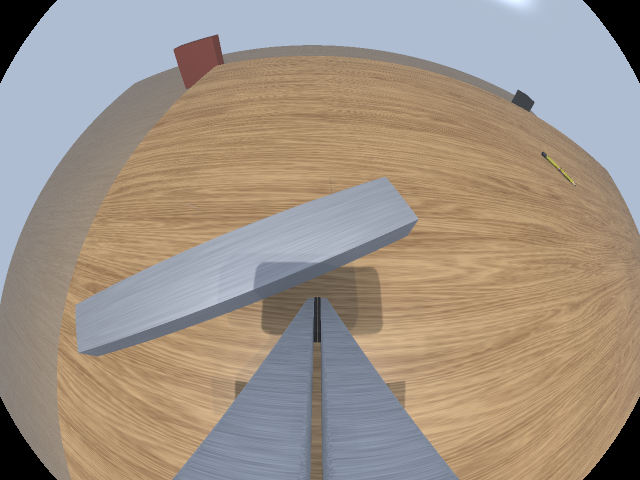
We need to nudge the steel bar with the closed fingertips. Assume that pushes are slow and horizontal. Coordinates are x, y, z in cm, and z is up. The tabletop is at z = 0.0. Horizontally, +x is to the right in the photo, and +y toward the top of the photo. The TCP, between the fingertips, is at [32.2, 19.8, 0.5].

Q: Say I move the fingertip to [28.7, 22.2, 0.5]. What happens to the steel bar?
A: It slides, and turns counterclockwise by about 10° (seen from above).

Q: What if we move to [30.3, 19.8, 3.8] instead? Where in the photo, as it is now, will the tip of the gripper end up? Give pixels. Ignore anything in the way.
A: [270, 283]

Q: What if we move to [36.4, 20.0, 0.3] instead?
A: [390, 296]

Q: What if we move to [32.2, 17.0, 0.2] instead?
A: [317, 353]
